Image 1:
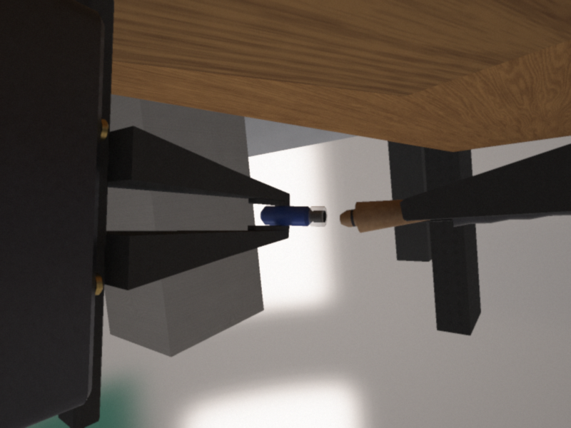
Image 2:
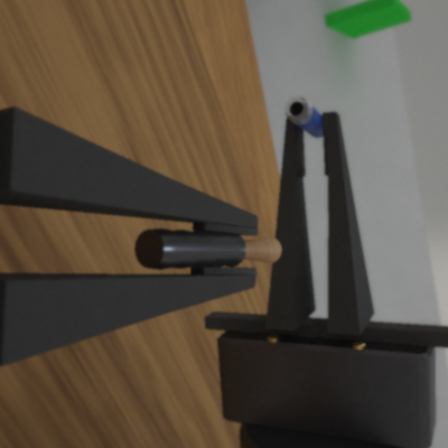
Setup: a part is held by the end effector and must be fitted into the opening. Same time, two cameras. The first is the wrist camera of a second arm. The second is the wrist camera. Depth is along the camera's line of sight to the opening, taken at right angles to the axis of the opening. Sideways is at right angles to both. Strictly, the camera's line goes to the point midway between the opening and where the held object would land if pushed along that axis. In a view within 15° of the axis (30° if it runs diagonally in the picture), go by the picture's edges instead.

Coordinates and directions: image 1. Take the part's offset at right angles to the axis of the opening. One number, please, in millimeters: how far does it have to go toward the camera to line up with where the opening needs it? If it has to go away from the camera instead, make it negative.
-49.5 mm
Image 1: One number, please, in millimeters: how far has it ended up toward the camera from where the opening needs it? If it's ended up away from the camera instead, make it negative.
+49.5 mm
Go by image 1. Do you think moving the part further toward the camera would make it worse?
Yes
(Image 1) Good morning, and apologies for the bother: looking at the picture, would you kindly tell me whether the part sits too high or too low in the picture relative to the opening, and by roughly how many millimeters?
Too low, by 0.8 mm
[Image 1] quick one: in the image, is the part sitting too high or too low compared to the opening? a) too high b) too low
b
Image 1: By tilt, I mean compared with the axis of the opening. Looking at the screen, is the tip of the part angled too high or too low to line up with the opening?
Too low
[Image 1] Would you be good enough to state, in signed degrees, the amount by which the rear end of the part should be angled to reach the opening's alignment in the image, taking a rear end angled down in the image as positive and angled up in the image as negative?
+8°
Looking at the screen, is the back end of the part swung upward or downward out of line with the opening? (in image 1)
upward
